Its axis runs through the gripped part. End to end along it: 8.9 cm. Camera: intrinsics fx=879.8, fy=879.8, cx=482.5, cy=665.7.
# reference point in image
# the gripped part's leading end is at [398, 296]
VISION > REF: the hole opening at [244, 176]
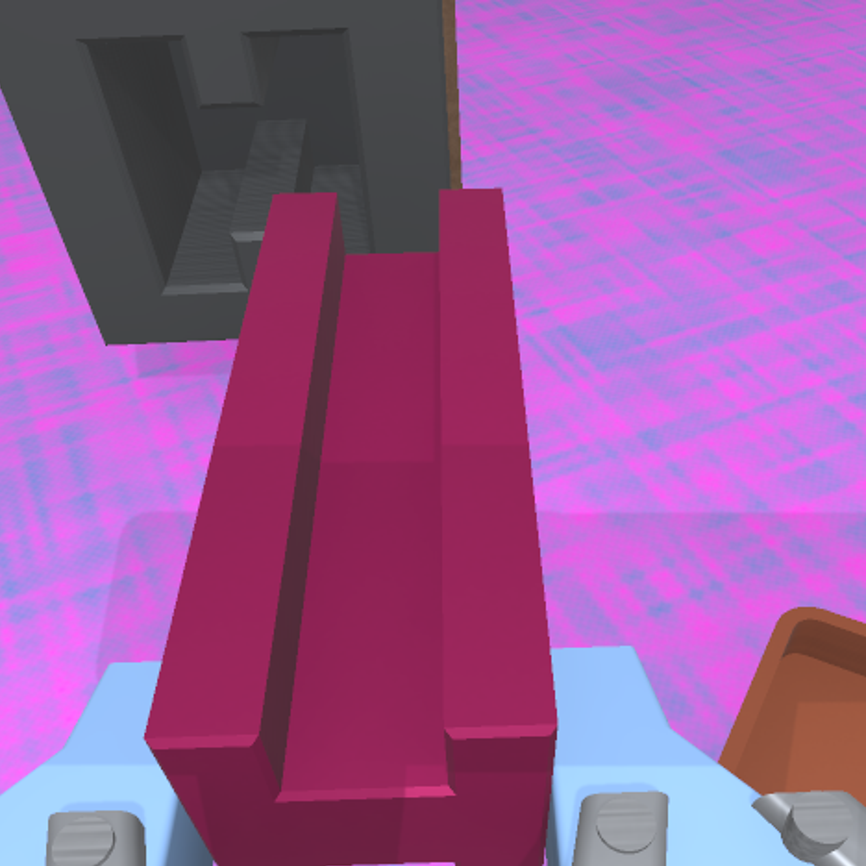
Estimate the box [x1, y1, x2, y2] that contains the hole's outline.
[95, 37, 370, 288]
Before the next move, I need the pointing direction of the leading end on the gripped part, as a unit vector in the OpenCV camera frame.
[-0.03, -0.79, 0.61]
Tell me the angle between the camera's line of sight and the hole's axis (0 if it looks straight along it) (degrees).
26
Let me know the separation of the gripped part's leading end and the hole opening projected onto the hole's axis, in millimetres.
19
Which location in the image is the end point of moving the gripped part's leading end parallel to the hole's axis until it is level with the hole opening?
[399, 232]
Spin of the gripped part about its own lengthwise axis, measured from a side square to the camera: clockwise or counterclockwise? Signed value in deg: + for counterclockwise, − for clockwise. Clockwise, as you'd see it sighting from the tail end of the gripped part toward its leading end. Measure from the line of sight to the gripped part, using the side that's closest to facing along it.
7
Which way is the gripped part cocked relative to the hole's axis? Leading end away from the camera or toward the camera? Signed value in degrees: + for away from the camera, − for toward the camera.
0
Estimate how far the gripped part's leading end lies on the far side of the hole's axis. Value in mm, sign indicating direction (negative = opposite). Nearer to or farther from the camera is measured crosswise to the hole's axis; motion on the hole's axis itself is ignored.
3
